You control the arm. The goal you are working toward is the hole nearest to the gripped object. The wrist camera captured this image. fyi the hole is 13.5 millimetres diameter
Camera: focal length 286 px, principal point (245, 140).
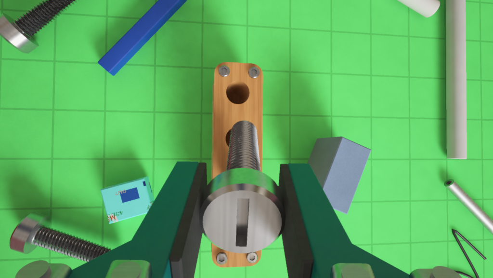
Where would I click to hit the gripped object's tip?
(243, 132)
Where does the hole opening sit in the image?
(237, 138)
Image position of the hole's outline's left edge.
(225, 138)
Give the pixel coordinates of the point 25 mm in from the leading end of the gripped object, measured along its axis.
(243, 157)
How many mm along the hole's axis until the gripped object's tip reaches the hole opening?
Hard to tell when looking along the axis: about 21 to 38 mm. A look from the side would settle it.
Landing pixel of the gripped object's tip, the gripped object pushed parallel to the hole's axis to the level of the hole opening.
(236, 135)
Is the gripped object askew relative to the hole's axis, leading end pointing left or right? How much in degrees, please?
7° right
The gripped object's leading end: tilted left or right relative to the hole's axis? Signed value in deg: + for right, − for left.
7
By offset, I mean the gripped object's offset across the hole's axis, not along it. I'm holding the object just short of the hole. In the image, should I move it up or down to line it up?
down
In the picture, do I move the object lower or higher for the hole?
Move it lower in the picture.
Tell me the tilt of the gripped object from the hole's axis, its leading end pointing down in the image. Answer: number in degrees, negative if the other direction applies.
-26
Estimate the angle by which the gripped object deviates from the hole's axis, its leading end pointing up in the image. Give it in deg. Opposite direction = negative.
26
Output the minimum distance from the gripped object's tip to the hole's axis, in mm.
2.1
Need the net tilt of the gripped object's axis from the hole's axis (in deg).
27
